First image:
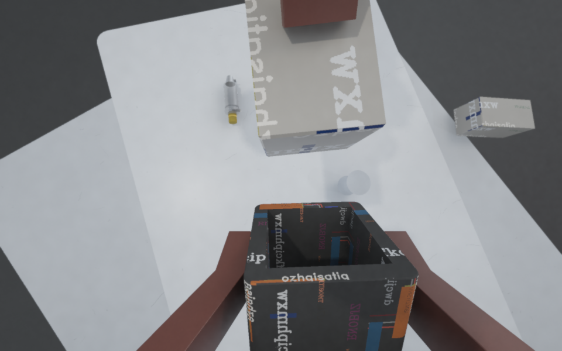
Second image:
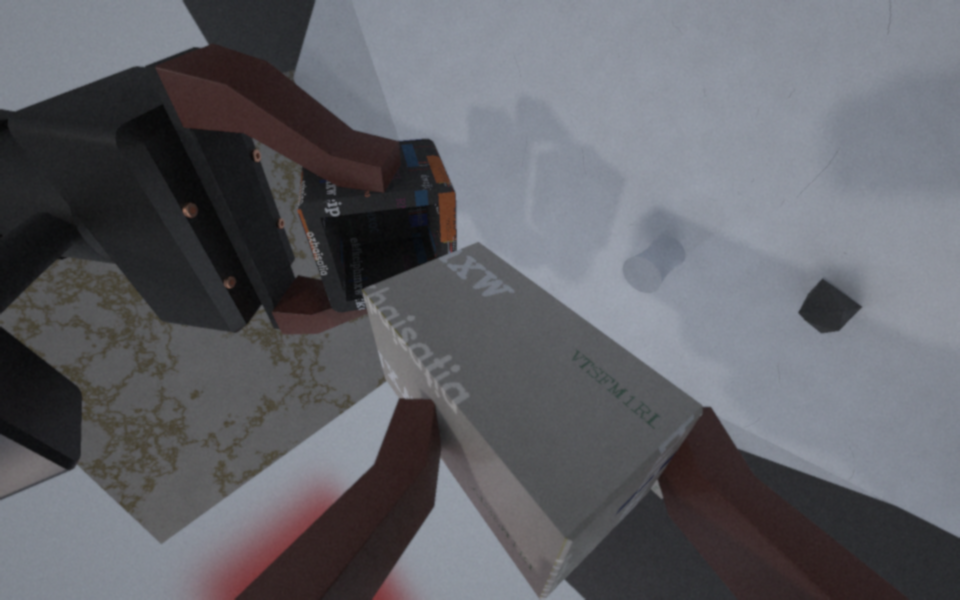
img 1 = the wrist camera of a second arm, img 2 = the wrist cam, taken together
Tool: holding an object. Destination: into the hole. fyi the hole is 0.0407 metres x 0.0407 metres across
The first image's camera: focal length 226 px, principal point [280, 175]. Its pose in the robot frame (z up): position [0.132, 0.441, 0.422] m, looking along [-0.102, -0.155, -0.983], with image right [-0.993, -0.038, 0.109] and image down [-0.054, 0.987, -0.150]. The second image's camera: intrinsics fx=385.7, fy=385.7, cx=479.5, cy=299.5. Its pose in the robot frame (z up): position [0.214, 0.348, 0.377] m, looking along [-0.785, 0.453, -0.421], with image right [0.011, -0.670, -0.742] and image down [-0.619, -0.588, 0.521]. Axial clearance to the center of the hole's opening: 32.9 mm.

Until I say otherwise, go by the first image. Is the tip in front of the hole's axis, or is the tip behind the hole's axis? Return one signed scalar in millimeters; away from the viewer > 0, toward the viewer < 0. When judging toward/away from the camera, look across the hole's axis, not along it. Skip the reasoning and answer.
9.3
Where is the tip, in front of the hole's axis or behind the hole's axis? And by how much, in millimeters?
9.3 mm behind
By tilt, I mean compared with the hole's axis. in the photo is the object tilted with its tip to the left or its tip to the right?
right
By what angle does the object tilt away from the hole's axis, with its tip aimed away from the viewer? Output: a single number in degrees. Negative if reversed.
-21
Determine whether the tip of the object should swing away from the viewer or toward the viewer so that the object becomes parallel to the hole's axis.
Away
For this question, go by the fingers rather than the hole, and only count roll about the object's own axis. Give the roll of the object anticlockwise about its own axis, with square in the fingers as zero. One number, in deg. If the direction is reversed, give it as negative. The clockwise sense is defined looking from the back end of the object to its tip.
0
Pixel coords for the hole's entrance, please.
[317, 230]
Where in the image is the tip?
[313, 145]
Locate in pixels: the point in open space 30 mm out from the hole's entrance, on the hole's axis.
[320, 158]
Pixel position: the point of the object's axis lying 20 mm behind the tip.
[307, 96]
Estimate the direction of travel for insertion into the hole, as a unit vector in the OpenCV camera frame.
[0.01, 0.95, 0.32]
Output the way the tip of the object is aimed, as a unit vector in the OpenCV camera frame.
[0.10, 0.99, -0.06]
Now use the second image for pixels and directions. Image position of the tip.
[428, 311]
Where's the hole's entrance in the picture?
[389, 256]
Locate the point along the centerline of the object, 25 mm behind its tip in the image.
[473, 357]
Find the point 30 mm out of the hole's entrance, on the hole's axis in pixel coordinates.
[398, 311]
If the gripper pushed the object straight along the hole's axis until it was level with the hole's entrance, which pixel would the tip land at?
[414, 250]
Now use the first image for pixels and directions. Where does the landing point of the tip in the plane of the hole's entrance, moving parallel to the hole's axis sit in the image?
[311, 218]
